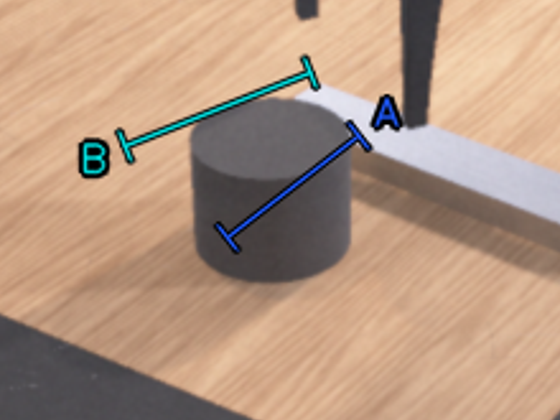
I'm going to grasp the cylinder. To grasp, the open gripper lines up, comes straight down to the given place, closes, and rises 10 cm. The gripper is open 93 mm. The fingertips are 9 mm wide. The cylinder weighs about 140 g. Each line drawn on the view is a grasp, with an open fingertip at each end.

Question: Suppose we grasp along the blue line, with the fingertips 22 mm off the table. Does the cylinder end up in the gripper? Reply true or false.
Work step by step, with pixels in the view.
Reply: Open fingertips: [227, 237] and [358, 135]
Way in: clear.
The fingers overlap it by 26 mm from their tips.
Width at the pads: 63 mm
Once gripped, the pads press on it head-on.
Weight: about 140 g
Center of mass: [271, 188], 4 mm horizontally from the middle of where it's gripped
The pads can hold that.
Answer: true
